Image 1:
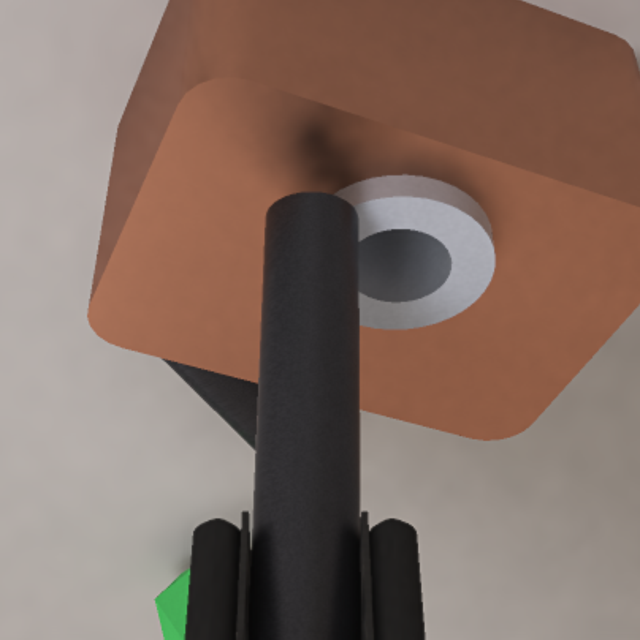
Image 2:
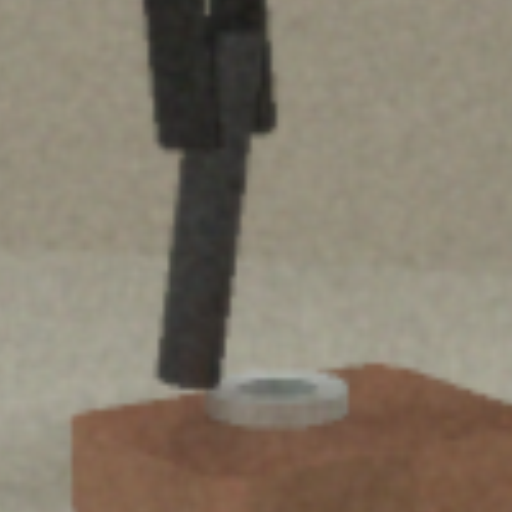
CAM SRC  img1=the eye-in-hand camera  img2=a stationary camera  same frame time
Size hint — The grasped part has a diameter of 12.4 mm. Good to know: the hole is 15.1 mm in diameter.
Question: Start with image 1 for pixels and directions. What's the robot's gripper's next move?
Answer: Swing the grasped part's rear end 9.5 degrees toward the viewer, pivoting on its tip. Move the grasped part 11.7 mm to the right and 12.5 mm away from the viewer. Then slide it straight in.
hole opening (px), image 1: (398, 266)
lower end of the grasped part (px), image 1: (311, 219)
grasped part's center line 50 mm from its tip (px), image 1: (305, 580)
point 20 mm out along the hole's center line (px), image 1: (405, 377)
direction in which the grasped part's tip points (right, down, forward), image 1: [0.02, -0.83, 0.56]
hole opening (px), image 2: (277, 387)
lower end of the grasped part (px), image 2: (188, 377)
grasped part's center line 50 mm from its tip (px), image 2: (219, 117)
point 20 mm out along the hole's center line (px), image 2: (276, 282)
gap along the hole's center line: 2.8 mm
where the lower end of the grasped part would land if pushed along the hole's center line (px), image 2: (188, 392)
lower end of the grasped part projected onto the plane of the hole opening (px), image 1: (312, 205)
